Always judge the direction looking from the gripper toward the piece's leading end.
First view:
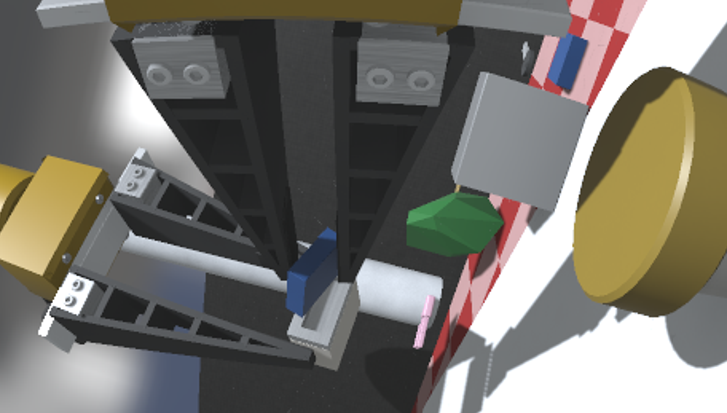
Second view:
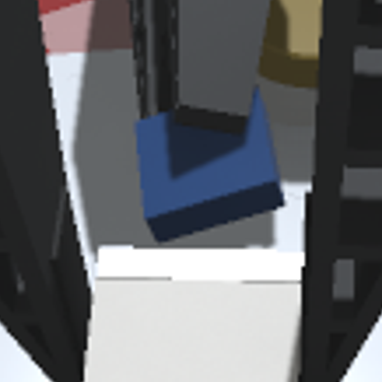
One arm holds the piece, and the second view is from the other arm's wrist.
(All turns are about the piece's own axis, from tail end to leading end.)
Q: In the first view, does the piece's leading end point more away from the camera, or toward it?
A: away

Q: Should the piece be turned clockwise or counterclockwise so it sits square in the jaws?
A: counterclockwise
